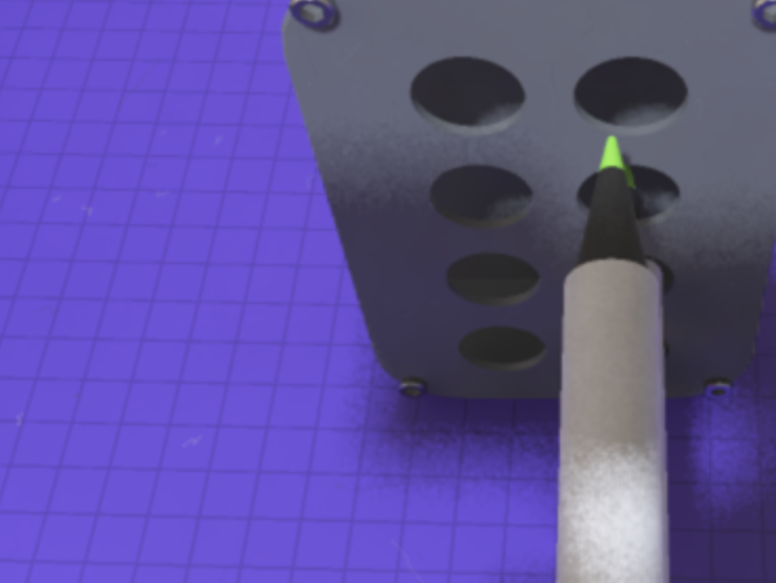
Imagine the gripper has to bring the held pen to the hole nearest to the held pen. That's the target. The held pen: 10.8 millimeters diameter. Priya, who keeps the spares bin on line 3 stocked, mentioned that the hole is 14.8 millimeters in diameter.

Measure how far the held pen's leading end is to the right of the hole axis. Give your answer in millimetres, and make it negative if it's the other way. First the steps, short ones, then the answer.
Leading end at (612, 139), hole at (630, 97)
Gap along the axis ≈ 8.4 mm
Pushed straight in, it lands at (612, 88)
Its miss has a component of 18.8 px left
Scale that way ≈ 7.82 px/mm
Offset = 18.8 / 7.82 = 2.4 mm
=> -2.4
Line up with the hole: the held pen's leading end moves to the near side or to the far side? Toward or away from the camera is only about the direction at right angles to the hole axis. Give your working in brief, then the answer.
Leading end at (612, 139), hole at (630, 97)
Gap along the axis ≈ 8.4 mm
Pushed straight in, it lands at (612, 88)
Its miss has a component of 9.3 px to the near side
Scale that way ≈ 5.36 px/mm
Offset = 9.3 / 5.36 = 1.7 mm
=> Far side
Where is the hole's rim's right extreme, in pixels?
(688, 97)
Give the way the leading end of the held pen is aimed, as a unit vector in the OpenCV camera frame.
[0.00, -0.85, 0.53]
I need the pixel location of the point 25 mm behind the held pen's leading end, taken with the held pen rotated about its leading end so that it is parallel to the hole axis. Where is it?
(612, 309)
